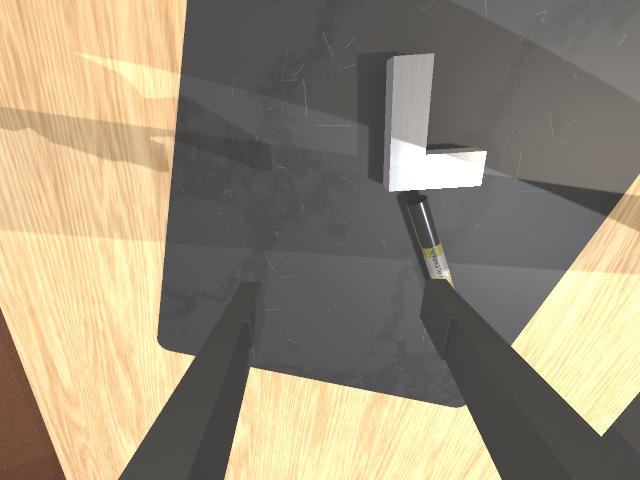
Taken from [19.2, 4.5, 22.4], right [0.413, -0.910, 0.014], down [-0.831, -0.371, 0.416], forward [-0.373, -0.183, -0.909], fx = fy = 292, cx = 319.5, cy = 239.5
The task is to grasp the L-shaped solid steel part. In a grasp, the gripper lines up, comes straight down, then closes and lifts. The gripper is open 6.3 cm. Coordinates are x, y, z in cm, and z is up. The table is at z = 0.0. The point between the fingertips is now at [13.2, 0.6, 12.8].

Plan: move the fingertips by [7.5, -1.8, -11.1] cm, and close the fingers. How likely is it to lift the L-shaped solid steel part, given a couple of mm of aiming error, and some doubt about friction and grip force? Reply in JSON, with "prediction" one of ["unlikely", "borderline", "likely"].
{"prediction": "likely"}

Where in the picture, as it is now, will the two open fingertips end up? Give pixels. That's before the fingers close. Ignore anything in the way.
[356, 122] and [451, 121]

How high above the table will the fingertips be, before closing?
1.7 cm

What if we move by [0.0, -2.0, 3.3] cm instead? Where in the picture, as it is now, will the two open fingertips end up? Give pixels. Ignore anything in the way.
[308, 389] and [512, 385]

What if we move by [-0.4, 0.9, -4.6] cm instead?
[259, 250] and [376, 249]

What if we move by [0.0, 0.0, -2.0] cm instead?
[271, 274] and [407, 272]

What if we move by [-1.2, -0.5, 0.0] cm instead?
[264, 326] and [415, 324]

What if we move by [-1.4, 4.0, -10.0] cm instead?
[225, 210] and [315, 209]

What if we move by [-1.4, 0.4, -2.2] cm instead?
[253, 291] and [383, 289]

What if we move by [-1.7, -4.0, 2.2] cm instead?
[340, 405] and [506, 402]

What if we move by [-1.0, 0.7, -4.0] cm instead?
[257, 266] and [375, 264]
